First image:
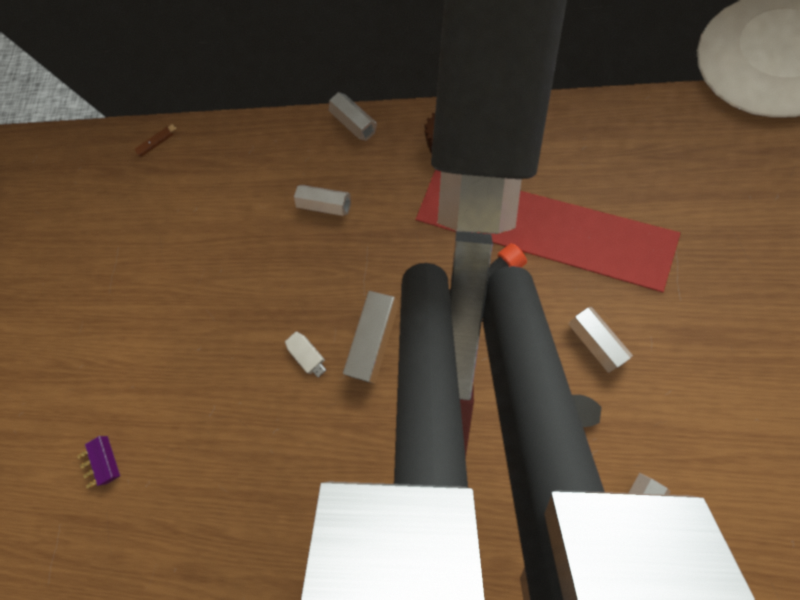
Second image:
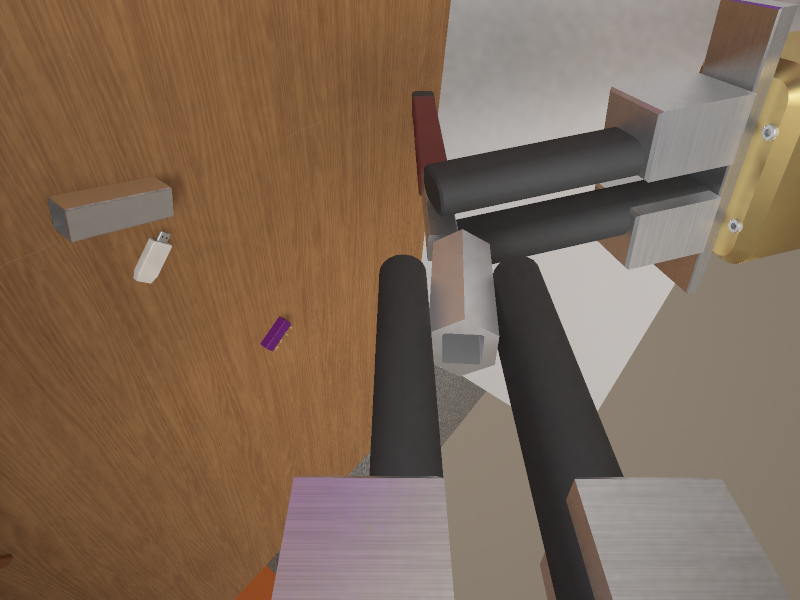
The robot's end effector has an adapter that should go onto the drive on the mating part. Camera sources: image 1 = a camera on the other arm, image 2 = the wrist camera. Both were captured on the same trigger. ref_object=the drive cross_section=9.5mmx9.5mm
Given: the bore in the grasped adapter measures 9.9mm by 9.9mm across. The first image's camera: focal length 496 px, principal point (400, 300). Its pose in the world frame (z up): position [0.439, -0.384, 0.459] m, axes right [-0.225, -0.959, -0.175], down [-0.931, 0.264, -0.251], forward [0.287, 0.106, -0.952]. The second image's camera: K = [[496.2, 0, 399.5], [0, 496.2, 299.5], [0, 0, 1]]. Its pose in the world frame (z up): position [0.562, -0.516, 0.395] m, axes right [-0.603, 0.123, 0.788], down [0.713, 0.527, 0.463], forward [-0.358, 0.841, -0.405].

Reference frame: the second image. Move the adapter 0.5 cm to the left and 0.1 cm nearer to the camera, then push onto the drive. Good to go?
No. Tilt the adapter's back end 5° to the right, pivoting on its leading end. Then make that move, and guide it straight on.
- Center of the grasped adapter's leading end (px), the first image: (476, 226)
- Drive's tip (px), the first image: (473, 237)
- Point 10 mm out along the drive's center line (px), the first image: (478, 199)
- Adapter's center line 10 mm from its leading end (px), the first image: (480, 185)
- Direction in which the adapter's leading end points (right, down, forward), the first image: [-0.05, 0.94, 0.33]
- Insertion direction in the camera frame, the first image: [-0.06, 0.91, 0.41]
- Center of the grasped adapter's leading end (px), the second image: (460, 256)
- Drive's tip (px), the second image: (443, 248)
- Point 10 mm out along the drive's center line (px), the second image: (445, 266)
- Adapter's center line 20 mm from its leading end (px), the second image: (461, 297)
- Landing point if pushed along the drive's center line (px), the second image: (458, 248)
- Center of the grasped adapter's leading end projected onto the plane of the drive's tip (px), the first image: (474, 243)
